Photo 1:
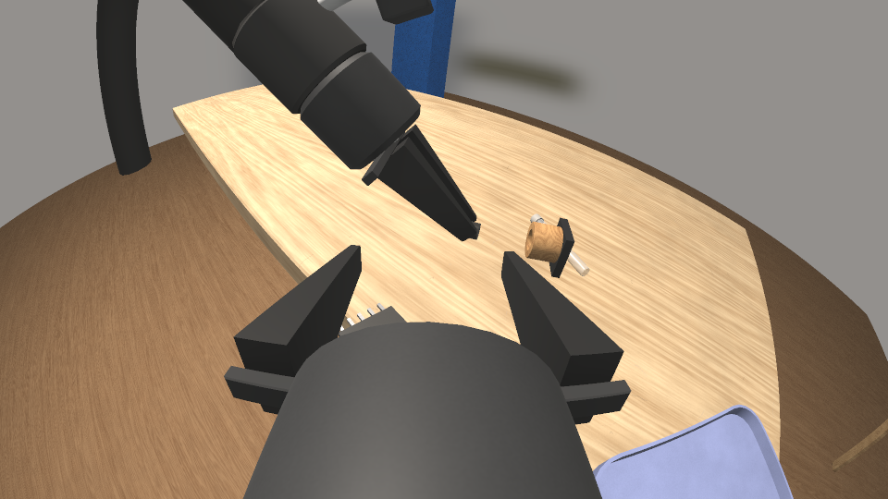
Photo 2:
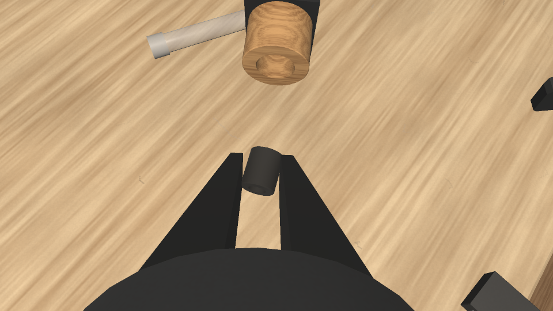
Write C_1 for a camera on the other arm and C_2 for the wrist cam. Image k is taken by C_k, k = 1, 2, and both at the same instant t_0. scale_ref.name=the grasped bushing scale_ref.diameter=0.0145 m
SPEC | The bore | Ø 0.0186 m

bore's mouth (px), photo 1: [529, 239]
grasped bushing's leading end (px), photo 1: [478, 231]
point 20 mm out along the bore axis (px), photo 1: [507, 235]
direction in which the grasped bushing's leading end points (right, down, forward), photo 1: [0.95, 0.25, -0.18]
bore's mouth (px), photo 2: [275, 67]
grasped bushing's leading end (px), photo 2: [267, 154]
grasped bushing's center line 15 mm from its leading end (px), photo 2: [258, 186]
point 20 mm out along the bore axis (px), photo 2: [271, 103]
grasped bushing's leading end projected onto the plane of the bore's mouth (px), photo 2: [277, 68]
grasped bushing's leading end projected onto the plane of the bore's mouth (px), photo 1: [529, 241]
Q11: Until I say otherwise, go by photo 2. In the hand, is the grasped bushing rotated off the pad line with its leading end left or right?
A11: right
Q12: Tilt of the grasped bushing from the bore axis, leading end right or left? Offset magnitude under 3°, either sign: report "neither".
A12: right
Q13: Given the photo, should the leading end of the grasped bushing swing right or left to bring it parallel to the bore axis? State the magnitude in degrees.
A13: left, 9°
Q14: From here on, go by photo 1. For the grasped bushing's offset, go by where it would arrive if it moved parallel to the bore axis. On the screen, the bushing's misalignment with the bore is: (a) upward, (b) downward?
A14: (b) downward
